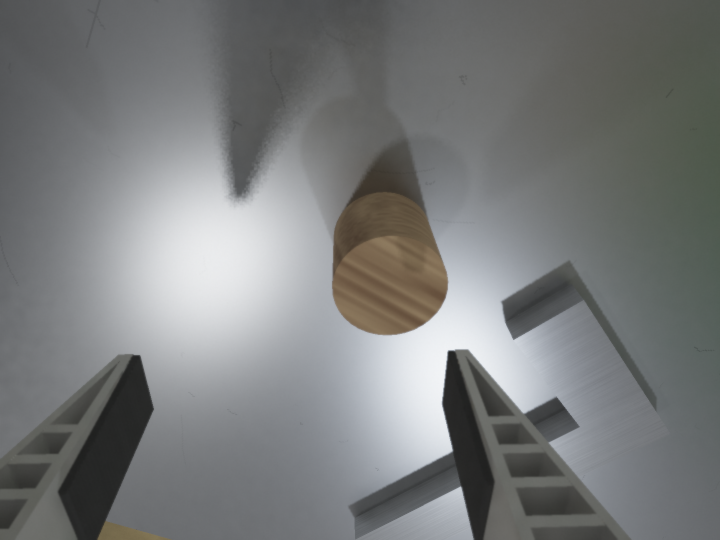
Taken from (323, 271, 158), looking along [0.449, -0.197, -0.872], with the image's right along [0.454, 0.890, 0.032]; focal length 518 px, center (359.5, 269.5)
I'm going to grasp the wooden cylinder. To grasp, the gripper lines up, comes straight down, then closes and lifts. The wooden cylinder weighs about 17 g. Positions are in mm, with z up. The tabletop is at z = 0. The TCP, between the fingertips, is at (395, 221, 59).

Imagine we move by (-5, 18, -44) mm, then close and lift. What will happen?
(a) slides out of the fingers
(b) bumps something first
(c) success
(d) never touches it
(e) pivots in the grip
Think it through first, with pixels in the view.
Open fingertips: (232, 253) and (468, 251)
Their height above the table: 15 mm
Way in: clear.
The fingers overlap it by 17 mm from their tips.
Width at the pads: 32 mm
Once gripped, the pads press on it head-on.
Weight: about 17 g
Center of mass: (385, 261), 2 mm horizontally from the middle of where it's gripped
The pads can hold that.
Answer: c

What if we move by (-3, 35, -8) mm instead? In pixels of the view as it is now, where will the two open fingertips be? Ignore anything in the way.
(266, 298) and (563, 294)

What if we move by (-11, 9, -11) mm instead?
(163, 308) and (452, 304)
